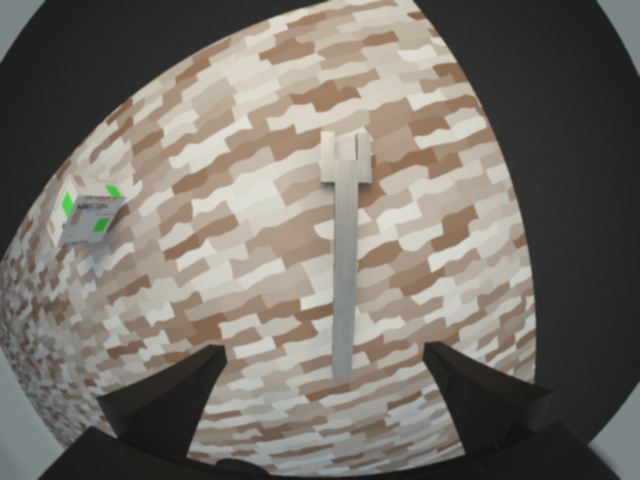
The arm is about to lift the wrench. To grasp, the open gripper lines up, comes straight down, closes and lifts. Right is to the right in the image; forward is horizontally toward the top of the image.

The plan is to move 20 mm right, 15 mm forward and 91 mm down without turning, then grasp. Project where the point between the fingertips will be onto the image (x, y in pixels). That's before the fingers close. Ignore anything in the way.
(347, 284)

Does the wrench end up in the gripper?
Yes.
